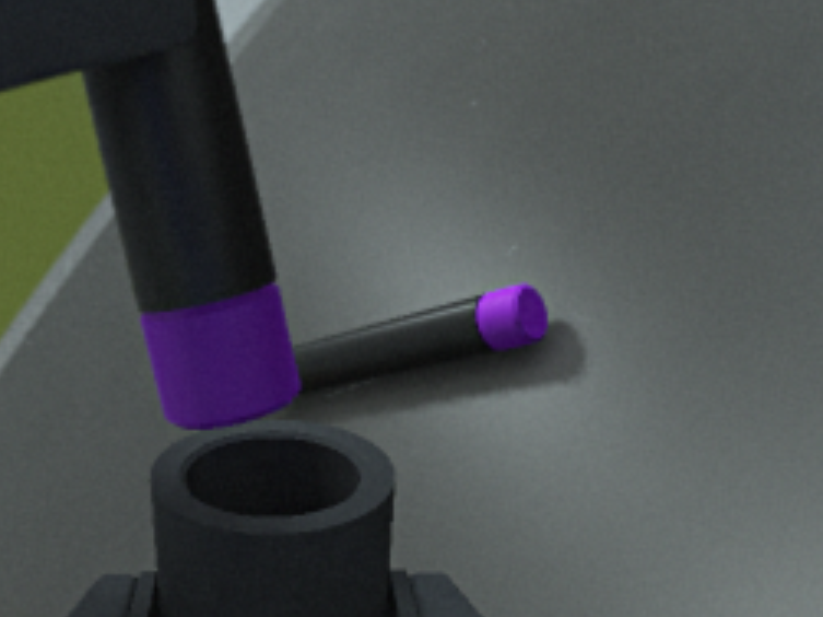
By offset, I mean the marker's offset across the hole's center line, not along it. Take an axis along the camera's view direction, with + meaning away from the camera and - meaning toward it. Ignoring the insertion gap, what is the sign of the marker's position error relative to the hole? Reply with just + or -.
-
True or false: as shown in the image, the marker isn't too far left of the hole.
False
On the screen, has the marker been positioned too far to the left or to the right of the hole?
It has been positioned too far to the left.
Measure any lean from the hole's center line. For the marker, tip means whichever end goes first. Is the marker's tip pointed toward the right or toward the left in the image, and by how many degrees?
Toward the right, 11.5°
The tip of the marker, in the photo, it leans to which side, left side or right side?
right
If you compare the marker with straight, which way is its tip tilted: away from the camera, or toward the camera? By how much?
Toward the camera, 7.9 degrees
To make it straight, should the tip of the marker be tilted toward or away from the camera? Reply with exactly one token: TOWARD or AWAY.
AWAY
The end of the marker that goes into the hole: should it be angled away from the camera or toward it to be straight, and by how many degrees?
Away from the camera, 7.9°
